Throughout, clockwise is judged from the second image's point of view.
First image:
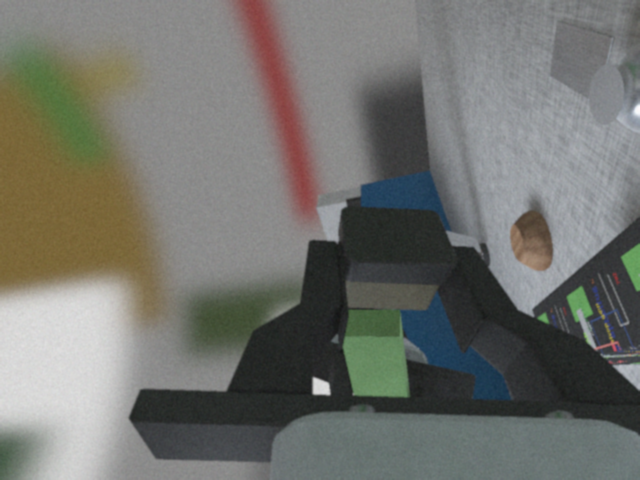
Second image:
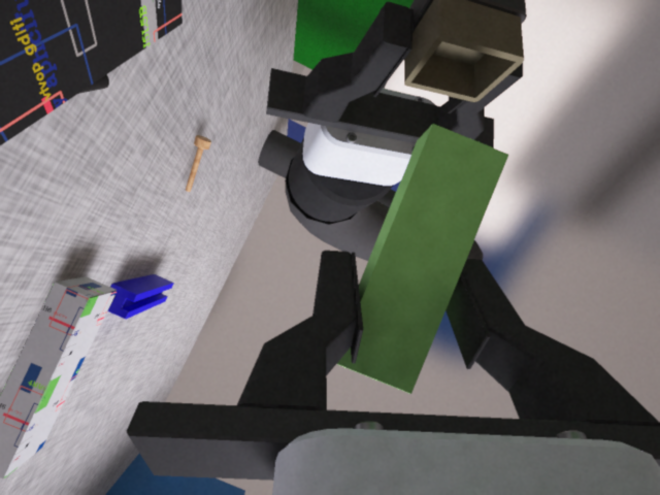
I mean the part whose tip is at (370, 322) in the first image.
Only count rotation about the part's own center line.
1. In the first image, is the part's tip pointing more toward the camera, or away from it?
toward

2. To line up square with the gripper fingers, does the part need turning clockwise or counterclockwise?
clockwise
